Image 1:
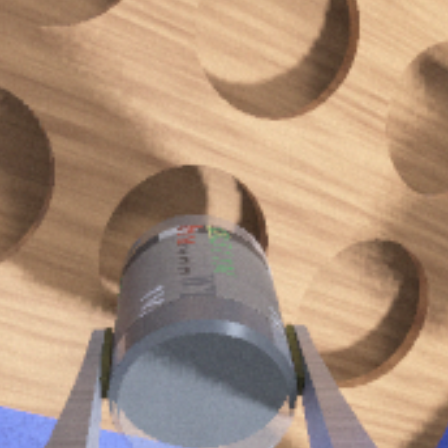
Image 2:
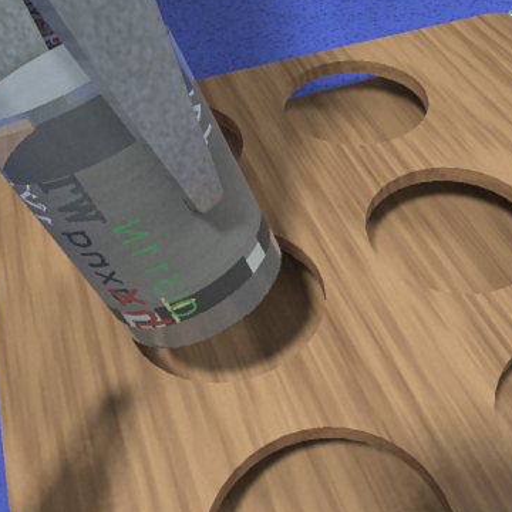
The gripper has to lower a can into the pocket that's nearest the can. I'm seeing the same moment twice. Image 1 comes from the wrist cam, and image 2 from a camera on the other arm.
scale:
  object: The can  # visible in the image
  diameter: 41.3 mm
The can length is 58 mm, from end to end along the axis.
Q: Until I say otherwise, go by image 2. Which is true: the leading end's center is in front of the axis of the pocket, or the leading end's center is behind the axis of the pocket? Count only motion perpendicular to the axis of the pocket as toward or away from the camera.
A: in front
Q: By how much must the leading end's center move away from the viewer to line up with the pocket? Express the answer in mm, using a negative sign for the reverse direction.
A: 2.4
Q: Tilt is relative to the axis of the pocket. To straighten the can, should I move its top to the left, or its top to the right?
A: Top to the right
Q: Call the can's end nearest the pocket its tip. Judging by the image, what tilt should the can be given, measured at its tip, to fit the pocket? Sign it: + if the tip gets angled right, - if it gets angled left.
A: -16°
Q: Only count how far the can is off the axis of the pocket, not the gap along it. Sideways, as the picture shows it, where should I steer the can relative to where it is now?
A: Further right
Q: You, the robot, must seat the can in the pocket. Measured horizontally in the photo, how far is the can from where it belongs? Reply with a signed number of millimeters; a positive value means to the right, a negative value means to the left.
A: -4.6 mm
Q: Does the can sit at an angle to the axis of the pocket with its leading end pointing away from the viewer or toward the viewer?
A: toward
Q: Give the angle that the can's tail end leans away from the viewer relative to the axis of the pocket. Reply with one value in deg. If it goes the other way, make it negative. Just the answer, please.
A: 14
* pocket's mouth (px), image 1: (186, 254)
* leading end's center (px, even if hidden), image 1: (195, 281)
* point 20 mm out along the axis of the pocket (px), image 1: (214, 278)
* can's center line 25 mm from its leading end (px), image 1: (198, 328)
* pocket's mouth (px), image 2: (226, 298)
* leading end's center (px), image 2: (205, 289)
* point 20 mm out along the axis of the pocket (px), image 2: (215, 243)
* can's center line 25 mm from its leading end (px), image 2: (154, 208)
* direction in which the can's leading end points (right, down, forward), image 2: [0.33, 0.70, 0.63]
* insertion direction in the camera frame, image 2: [0.00, 0.63, 0.78]
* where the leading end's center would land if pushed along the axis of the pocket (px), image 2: (210, 309)
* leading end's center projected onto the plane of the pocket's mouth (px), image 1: (184, 272)
